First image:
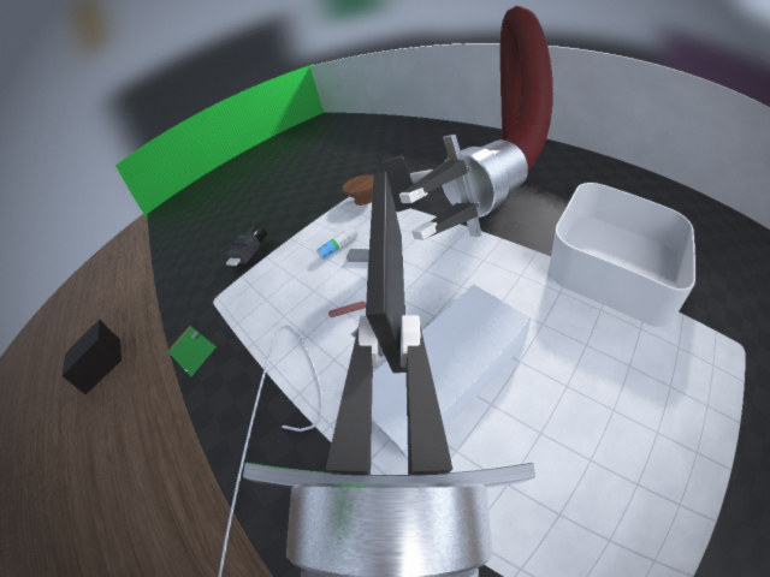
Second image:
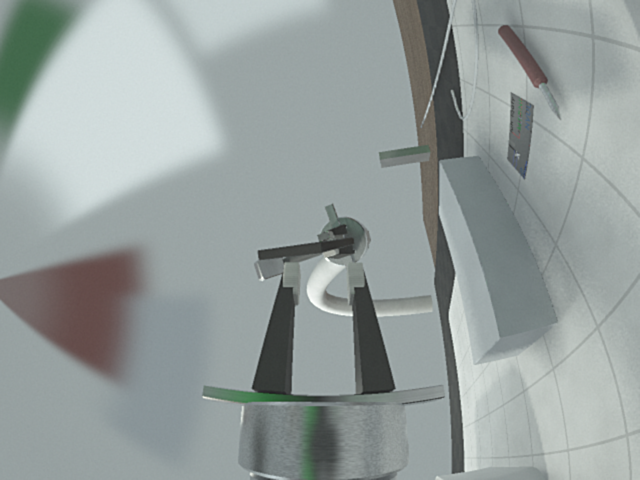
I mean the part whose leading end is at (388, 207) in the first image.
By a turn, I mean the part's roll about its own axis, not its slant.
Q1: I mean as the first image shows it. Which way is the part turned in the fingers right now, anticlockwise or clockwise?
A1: anticlockwise
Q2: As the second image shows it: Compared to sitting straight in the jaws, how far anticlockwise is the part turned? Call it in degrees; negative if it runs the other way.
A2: -12
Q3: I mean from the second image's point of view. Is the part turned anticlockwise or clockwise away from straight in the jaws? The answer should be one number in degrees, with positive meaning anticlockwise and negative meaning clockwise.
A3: -12
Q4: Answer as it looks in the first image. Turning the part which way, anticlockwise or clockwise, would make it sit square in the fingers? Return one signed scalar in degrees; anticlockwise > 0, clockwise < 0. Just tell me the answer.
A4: -12
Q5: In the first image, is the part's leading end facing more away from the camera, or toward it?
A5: away
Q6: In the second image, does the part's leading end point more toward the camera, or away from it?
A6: toward
